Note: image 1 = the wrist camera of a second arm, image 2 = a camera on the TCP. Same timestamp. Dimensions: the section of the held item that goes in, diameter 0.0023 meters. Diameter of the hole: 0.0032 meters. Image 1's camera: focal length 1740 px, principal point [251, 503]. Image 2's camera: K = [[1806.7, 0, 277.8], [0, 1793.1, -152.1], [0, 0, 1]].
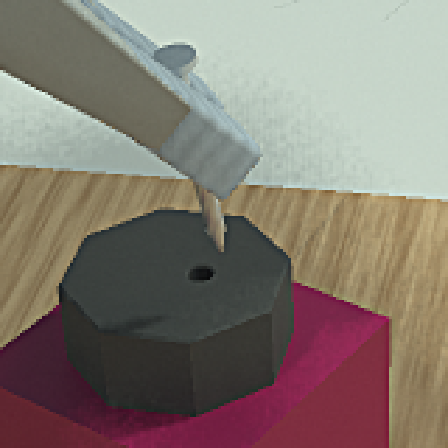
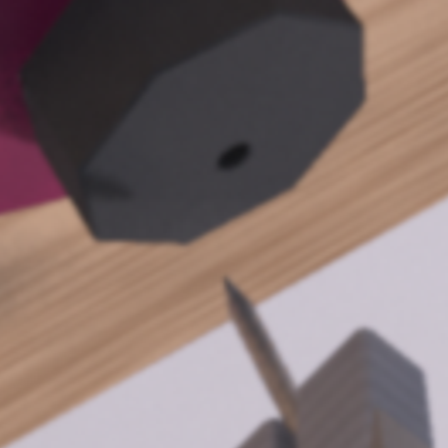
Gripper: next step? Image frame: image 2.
Swing the held item's tail end 4° right and 8° farther from the camera, pivoting on its tip. Shift the held item 6.2 mm right and 3.2 mm closer to the camera. Then guide it straight in.
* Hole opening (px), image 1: [200, 273]
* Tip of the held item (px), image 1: [221, 251]
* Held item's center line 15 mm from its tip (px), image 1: [195, 146]
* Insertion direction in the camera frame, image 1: [0.05, 0.73, 0.68]
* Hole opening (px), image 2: [234, 157]
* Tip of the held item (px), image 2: [224, 277]
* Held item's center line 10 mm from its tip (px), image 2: [272, 370]
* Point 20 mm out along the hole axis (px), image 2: [358, 341]
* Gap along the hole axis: 7.2 mm
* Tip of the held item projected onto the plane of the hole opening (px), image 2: [183, 213]
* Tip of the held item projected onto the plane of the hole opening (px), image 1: [224, 302]
